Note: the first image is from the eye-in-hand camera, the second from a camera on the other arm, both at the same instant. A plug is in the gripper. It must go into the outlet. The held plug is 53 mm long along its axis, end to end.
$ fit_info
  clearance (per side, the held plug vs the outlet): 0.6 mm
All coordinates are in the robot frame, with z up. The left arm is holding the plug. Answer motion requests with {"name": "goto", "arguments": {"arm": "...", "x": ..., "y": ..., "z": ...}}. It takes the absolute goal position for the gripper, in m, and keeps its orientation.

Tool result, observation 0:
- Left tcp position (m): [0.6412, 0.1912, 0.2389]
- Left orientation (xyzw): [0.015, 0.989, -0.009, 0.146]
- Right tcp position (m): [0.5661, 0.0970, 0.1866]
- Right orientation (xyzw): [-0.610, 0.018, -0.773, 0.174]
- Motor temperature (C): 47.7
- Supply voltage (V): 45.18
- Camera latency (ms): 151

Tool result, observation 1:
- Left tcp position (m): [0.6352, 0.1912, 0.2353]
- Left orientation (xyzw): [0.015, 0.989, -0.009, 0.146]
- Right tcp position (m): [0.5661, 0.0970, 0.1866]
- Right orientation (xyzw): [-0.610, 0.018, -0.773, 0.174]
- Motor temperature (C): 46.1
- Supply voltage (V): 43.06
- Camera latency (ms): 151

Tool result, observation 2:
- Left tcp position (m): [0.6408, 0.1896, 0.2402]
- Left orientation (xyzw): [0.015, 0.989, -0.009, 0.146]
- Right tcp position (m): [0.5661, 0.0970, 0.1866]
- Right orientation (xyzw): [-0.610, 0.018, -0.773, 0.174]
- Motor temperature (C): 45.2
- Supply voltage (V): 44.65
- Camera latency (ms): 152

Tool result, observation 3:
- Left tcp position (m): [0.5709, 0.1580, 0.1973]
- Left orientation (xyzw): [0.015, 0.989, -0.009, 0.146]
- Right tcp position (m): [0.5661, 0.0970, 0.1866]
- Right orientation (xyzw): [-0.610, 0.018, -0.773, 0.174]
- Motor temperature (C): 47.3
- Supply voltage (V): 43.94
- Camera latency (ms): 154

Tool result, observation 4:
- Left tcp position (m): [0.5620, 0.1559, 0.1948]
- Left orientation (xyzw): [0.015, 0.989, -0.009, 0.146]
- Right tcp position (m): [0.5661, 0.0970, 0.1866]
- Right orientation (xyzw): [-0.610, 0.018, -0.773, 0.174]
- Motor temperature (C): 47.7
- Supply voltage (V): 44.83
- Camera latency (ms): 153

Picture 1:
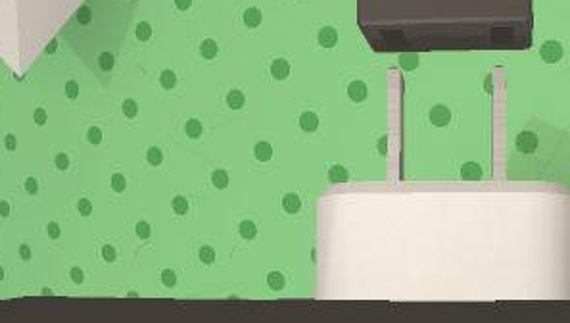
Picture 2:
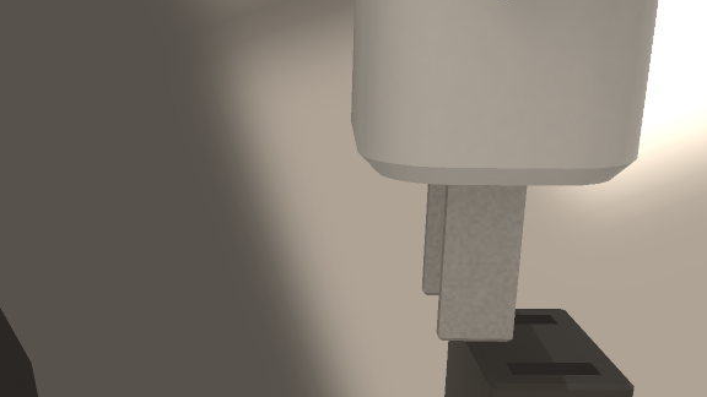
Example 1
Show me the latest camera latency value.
153 ms
